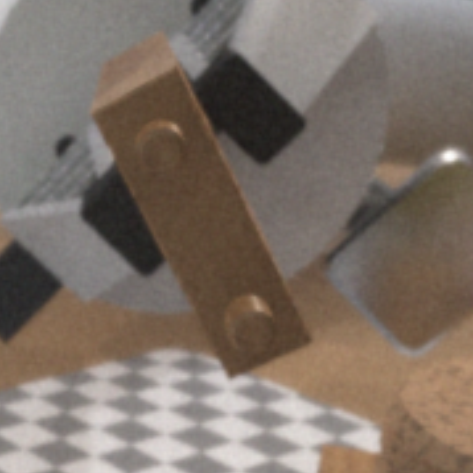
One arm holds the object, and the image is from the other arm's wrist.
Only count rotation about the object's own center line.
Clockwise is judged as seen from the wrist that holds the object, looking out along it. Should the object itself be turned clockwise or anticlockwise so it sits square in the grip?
clockwise

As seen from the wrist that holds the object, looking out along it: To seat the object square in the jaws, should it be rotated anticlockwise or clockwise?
clockwise

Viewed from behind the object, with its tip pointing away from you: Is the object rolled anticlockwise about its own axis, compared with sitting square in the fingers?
yes

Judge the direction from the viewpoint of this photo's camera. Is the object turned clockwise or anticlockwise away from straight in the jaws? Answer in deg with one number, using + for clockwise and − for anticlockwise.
18
